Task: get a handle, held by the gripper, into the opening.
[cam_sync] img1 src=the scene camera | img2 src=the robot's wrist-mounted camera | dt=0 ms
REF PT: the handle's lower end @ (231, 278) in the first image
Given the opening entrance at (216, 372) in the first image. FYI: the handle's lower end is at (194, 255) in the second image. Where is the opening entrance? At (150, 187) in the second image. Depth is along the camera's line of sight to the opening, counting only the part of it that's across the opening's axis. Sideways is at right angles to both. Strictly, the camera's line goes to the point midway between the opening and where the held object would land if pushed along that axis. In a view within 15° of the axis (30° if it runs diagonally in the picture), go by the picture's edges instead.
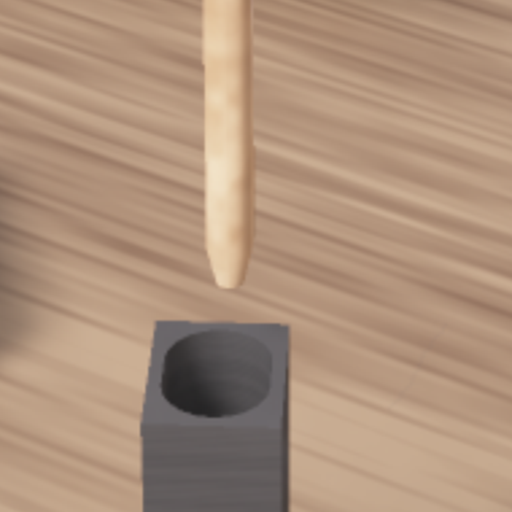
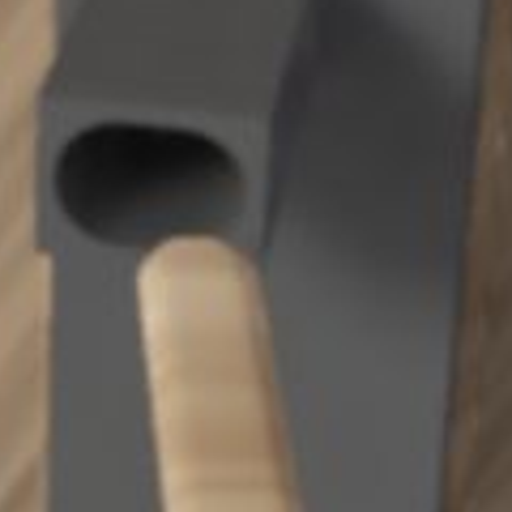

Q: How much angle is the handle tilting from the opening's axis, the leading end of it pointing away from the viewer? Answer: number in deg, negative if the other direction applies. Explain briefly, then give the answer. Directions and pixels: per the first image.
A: Leading end at (231, 278)
20 mm back along its center line: (229, 89)
If it were straight, that would be at (229, 106)
The difference has a component of 21.6 px away from the viewer
At about 5.16 px/mm, that's 21.6 / 5.16 = 4.2 mm
Its tail end leans asin(4.2 / 20) = 12° that way, so its leading end points toward the viewer
Final answer: -12

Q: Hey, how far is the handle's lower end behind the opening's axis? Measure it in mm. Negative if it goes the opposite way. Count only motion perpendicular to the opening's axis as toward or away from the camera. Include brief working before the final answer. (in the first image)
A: The first image: leading end at (231, 278), opening at (216, 372)
The second image: leading end at (194, 255), opening at (150, 187)
Let g be the gap along the axis, d the offset away from the first image's camera, and s the offset to the right in the first image
s ≈ 1.5 mm
In the first image it looks 9.5 mm out along the axis: 0.82 g + 0.58 d = 9.5
In the second image it looks 4.9 mm across the axis (right is positive): 0.94 d + 0.34 s = 4.9
Solving: g = 8.3 mm, d = 4.7 mm
Final answer: 4.7
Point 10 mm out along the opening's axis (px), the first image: (215, 290)
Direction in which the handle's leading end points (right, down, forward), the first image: [0.00, 0.92, 0.39]
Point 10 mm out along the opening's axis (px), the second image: (129, 244)
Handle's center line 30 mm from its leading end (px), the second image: (224, 453)
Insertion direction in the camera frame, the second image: [0.00, -0.47, 0.88]
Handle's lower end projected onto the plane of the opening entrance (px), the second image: (209, 207)
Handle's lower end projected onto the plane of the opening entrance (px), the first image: (231, 346)

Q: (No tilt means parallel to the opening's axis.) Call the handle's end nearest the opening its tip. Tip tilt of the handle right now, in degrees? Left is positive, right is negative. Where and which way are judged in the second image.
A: +11°

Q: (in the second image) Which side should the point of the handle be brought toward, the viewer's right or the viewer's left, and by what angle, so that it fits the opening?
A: The viewer's right, 11°
